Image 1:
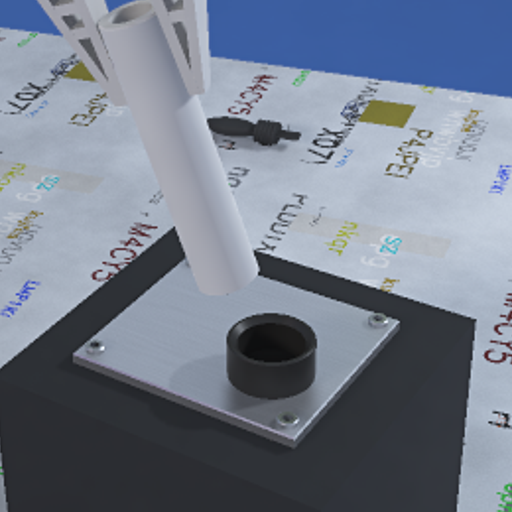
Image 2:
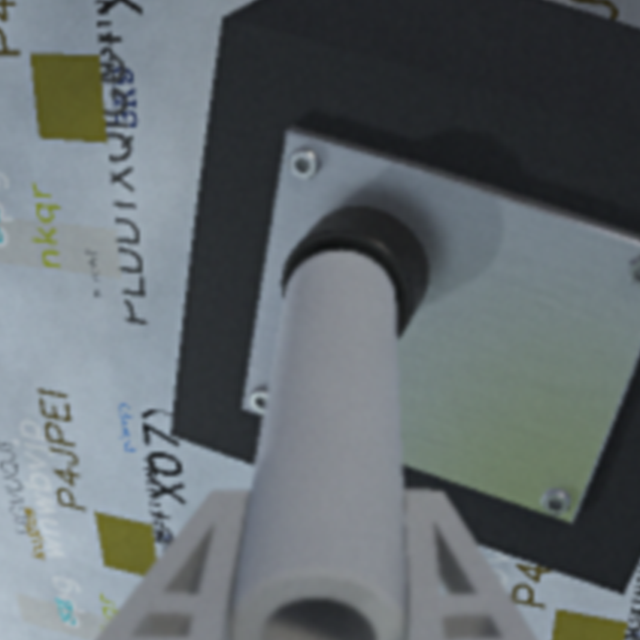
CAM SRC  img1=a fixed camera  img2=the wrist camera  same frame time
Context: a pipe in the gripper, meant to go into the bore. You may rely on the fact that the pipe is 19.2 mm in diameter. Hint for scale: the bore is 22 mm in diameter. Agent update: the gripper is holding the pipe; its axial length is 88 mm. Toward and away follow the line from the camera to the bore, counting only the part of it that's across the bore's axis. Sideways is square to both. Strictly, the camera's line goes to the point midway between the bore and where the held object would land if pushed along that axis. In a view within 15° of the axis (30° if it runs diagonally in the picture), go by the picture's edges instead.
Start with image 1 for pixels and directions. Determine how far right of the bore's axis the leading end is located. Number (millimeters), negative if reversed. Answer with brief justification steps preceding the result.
Leading end at (228, 277), bore at (271, 338)
Gap along the axis ≈ 30.5 mm
Pushed straight in, it lands at (229, 358)
Its miss has a component of 42.5 px left
Scale that way ≈ 3.18 px/mm
Offset = 42.5 / 3.18 = 13.4 mm
Answer: -13.4
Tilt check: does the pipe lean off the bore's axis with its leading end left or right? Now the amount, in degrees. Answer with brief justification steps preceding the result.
Leading end at (228, 277)
50 mm back along its center line: (175, 134)
If it were straight, that would be at (226, 129)
The difference has a component of 51.7 px left
At about 3.52 px/mm, that's 51.7 / 3.52 = 14.7 mm
Its tail end leans asin(14.7 / 50) = 17° that way, so its leading end points right
Answer: right, 17°
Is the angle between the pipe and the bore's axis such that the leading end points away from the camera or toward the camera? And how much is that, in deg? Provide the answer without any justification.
toward, 2°
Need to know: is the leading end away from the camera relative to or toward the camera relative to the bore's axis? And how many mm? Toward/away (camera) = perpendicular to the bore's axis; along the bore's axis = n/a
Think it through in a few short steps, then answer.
Image 1: leading end at (228, 277), bore at (271, 338)
Image 2: leading end at (339, 302), bore at (345, 294)
Let g be the gap along the axis, d the offset away from image 1's camera, and s the offset to the right in image 1
s ≈ -13.4 mm
In image 1 it looks 18.1 mm out along the axis: 0.81 g + 0.58 d + 0.01 s = 18.1
In image 2 it looks -0.1 mm across the axis (right is positive): 0.77 d - 0.64 s = -0.1
Solving: g = 30.6 mm, d = -11.3 mm
Answer: toward, 11.3 mm
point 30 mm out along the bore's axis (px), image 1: (272, 258)
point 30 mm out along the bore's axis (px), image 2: (295, 366)
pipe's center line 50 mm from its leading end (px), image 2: (330, 452)
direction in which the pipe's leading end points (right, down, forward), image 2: [0.00, -0.50, 0.86]
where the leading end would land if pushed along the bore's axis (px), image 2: (388, 234)
